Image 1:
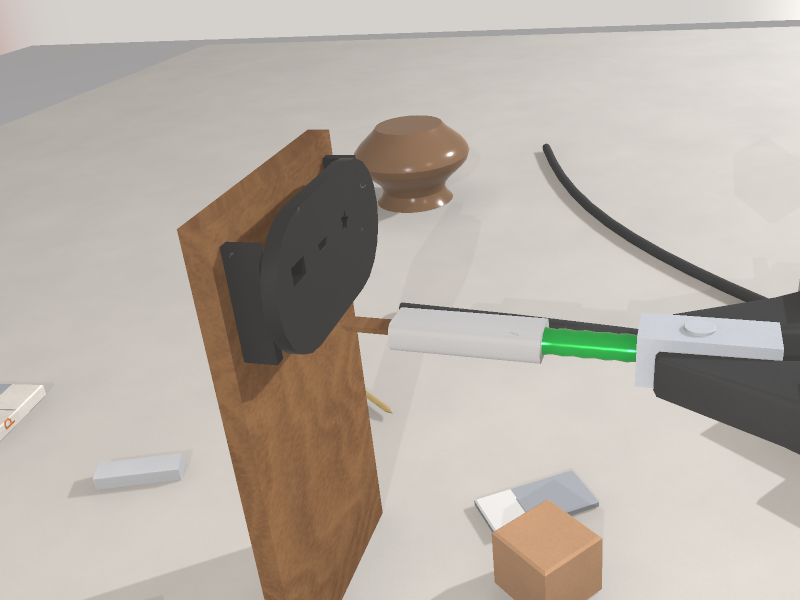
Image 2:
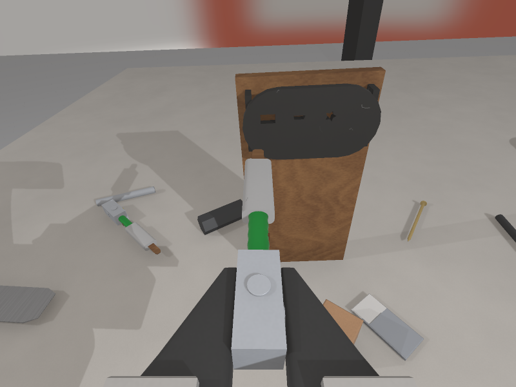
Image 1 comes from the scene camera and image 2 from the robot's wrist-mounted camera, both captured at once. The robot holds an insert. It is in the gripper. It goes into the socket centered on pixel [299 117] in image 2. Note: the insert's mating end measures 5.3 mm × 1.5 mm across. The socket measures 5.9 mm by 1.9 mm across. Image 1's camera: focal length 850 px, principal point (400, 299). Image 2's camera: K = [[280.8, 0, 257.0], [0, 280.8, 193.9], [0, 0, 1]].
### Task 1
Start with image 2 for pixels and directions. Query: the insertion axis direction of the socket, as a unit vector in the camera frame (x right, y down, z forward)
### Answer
[-0.01, -0.62, 0.79]
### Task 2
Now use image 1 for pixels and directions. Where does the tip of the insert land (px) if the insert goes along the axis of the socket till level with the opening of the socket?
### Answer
(296, 320)
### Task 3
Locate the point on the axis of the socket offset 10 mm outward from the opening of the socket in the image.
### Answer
(361, 245)
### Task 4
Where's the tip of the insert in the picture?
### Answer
(343, 323)
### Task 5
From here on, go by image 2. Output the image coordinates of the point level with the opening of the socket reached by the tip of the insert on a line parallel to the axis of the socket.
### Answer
(257, 138)
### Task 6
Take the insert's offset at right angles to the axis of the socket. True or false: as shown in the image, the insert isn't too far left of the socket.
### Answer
False
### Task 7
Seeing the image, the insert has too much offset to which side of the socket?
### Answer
The left
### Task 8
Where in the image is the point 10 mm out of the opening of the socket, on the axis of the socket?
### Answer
(302, 126)
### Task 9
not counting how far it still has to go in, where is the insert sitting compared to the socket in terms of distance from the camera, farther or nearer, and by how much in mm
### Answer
farther, 7.1 mm
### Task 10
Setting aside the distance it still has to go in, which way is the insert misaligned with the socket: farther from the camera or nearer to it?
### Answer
Farther
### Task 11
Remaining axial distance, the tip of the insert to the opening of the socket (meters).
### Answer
0.0117 m
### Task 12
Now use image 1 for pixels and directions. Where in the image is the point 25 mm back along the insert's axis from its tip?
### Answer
(449, 332)
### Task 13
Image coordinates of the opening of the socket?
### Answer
(323, 244)
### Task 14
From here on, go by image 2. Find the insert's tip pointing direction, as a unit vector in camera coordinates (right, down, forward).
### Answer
[0.00, -0.63, 0.78]
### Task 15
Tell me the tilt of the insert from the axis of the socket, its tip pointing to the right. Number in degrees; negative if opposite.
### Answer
1
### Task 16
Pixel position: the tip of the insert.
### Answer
(258, 150)
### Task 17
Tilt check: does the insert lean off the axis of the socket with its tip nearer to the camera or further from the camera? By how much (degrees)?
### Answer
1° nearer
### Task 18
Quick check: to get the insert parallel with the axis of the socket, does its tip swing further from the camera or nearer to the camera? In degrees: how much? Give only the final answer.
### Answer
1° further
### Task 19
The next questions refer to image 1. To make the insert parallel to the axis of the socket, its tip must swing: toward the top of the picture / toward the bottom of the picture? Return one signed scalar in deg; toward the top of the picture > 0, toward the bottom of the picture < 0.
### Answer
-1
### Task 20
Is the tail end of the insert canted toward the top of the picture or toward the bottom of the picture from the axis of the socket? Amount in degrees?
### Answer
1° down
